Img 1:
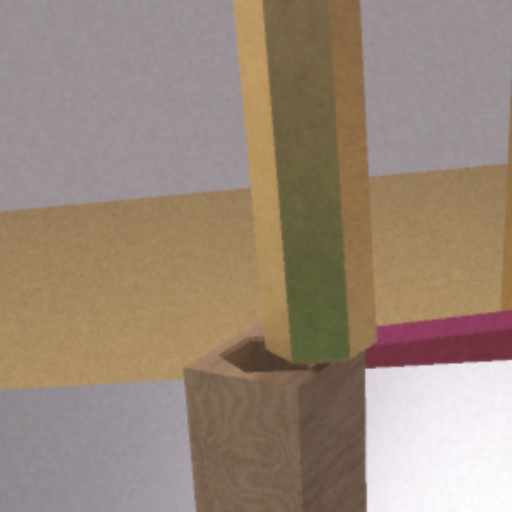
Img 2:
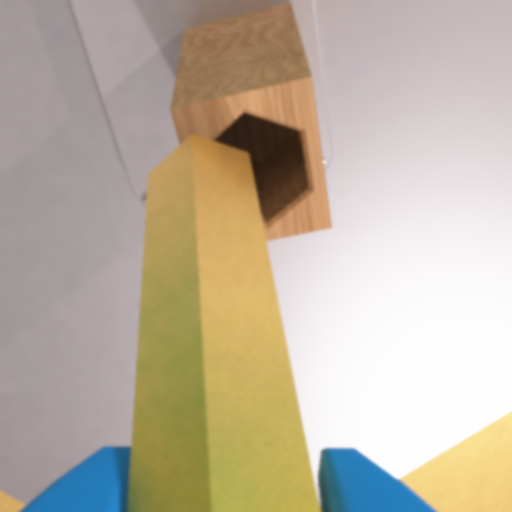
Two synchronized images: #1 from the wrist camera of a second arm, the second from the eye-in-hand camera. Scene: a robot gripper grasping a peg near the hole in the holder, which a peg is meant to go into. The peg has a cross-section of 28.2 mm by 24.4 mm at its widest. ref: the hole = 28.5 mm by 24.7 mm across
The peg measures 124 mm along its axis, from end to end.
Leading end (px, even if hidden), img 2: (204,189)
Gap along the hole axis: 2.7 mm

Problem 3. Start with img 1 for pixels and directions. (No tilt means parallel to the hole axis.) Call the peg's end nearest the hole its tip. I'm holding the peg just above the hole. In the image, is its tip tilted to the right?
Yes

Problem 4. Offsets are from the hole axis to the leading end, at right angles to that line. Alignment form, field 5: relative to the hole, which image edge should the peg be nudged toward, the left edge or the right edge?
Left edge
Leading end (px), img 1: (321,349)
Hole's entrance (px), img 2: (255,172)
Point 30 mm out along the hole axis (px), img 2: (259,228)
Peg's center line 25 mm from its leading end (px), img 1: (314,251)
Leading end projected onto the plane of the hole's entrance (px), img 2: (204,184)

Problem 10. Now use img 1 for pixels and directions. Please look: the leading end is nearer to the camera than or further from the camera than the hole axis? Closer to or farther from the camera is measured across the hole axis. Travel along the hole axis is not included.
Nearer
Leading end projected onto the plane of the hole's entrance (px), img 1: (321,359)

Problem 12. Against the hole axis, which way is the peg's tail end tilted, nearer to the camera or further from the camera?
Further

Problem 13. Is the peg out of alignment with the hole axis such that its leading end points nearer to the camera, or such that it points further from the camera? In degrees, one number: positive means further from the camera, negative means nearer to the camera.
-2.6
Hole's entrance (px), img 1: (276,352)

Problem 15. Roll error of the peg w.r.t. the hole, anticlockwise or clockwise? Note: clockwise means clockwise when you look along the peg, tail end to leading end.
Clockwise
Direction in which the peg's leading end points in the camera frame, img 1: [0.09, 0.93, 0.36]
